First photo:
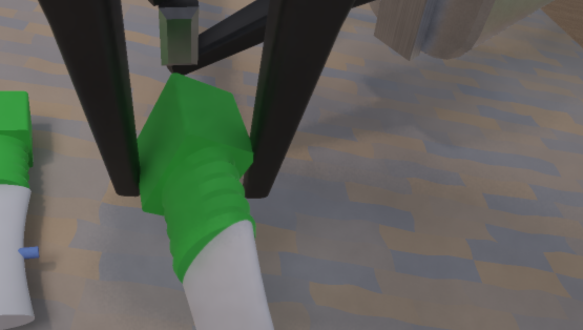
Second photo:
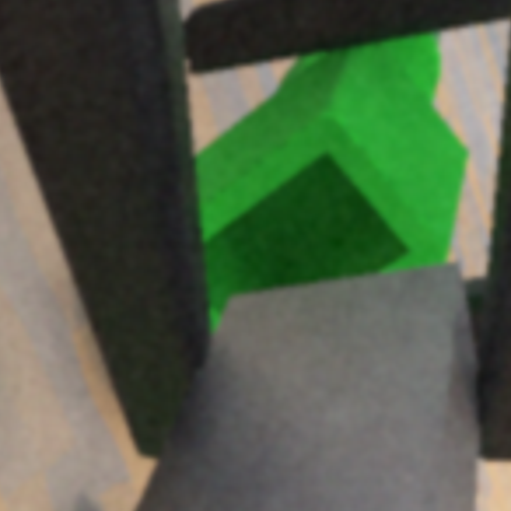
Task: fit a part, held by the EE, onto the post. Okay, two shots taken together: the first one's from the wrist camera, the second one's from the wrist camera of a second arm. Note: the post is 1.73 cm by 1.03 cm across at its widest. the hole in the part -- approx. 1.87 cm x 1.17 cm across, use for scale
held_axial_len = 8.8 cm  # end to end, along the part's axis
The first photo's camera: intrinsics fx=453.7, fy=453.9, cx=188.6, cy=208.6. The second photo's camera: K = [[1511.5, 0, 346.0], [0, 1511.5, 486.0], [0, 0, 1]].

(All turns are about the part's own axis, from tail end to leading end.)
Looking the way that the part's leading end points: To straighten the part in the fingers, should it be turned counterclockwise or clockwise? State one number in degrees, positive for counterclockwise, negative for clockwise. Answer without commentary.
27
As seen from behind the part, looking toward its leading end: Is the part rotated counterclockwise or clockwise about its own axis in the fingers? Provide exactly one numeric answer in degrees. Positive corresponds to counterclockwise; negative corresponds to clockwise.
-27
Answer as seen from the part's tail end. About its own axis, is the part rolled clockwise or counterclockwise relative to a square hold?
clockwise
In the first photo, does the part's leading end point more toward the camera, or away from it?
away
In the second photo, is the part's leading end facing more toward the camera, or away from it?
toward
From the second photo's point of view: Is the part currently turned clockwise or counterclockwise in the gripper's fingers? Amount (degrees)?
counterclockwise, 27°
